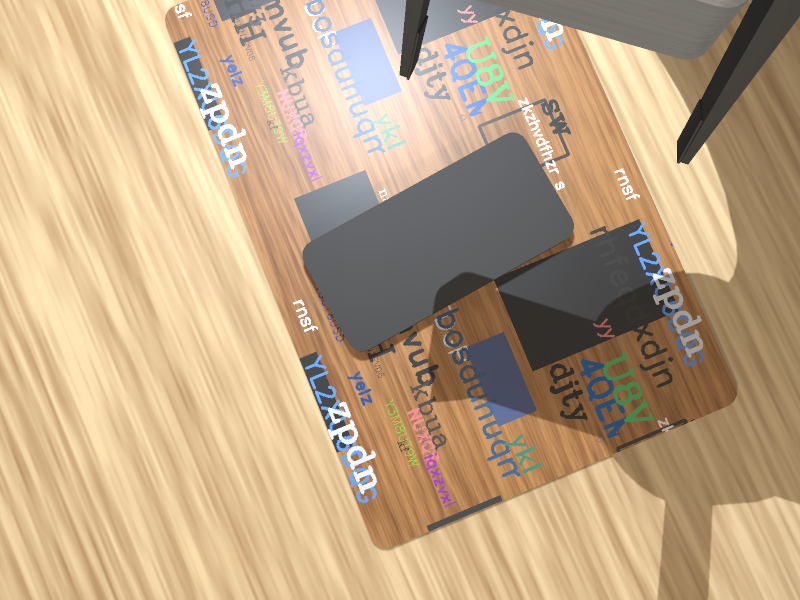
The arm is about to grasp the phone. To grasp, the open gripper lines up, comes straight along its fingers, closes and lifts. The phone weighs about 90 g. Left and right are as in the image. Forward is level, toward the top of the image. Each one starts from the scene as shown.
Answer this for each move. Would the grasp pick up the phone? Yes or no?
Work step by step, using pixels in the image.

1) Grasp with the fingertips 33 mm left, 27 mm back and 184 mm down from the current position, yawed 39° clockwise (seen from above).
Open fingertips: (390, 178) and (485, 322)
Their height above the table: 10 mm
Way in: clear.
The fingers overlap it by 6 mm from their tips.
Width at the pads: 75 mm
Once gripped, the pads press on it about 5° from head-on.
Weight: about 90 g
Center of mass: (437, 241)
The pads can hold that.
Answer: Yes

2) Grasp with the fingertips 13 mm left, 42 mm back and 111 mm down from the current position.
Open fingertips: (385, 227) and (581, 289)
Their height above the table: 83 mm
Way in: clear.
Between the pads: nothing. They close 89 mm short of it.
Answer: No

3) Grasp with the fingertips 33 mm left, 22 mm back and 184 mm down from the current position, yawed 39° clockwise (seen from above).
Open fingertips: (391, 170) and (485, 315)
Their height above the table: 9 mm
Way in: clear.
The fingers overlap it by 7 mm from their tips.
Width at the pads: 75 mm
Once gripped, the pads press on it about 5° from head-on.
Weight: about 90 g
Center of mass: (437, 241)
The pads can hold that.
Answer: Yes

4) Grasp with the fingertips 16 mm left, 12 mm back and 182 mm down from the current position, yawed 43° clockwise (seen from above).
Open fingertips: (423, 151) and (509, 301)
Their height above the table: 11 mm
Way in: clear.
The fingers overlap it by 4 mm from their tips.
Width at the pads: 75 mm
Once gripped, the pads press on it head-on.
Weight: about 90 g
Center of mass: (437, 241)
The pads can hold that.
Answer: Yes

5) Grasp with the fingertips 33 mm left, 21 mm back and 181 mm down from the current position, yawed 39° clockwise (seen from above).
Open fingertips: (390, 168) and (486, 313)
Their height above the table: 13 mm
Way in: clear.
The fingers overlap it by 2 mm from their tips.
Width at the pads: 75 mm
Once gripped, the pads press on it about 5° from head-on.
Weight: about 90 g
Center of mass: (437, 241)
The pads can hold that.
Answer: Yes
